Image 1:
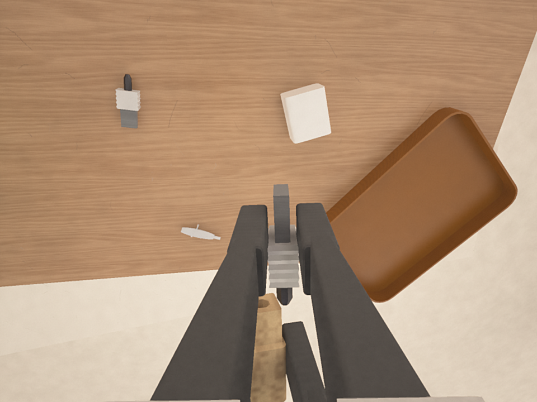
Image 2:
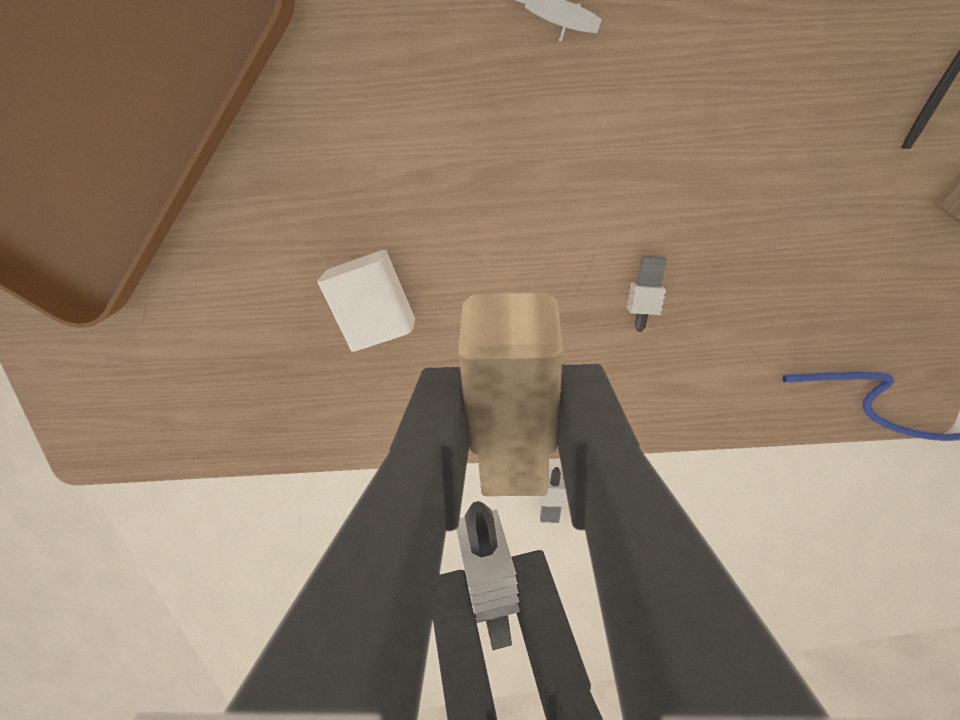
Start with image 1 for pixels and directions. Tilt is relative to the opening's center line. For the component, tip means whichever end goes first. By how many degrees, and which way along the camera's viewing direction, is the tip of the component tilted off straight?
8° away from the camera

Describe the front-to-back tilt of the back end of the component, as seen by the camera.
Leaning toward the camera

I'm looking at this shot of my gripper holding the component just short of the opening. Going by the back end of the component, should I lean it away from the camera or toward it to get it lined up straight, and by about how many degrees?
Away from the camera, 8°

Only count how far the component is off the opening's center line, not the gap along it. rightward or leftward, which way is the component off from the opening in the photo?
rightward

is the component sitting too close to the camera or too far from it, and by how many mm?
too close to the camera, 6.1 mm

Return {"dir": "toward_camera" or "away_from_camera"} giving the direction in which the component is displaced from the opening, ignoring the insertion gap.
{"dir": "toward_camera"}
